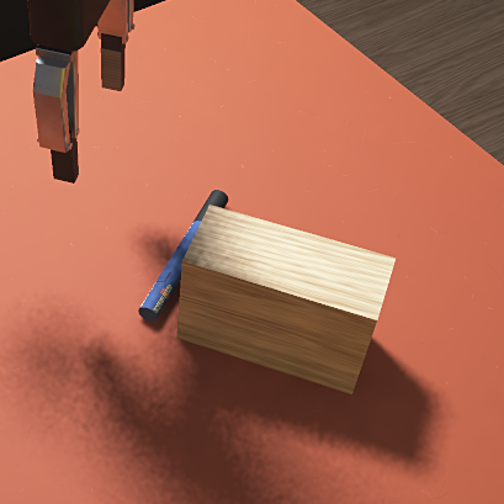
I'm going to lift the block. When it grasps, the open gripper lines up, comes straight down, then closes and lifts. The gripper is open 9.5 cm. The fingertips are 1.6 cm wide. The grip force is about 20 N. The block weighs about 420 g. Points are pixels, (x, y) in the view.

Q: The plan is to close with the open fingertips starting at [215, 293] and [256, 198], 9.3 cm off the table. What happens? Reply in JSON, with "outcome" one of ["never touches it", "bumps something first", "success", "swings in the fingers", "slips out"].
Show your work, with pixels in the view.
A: Way in: clear.
Between the pads: nothing. They close 0.3 cm short of it.
Answer: {"outcome": "never touches it"}
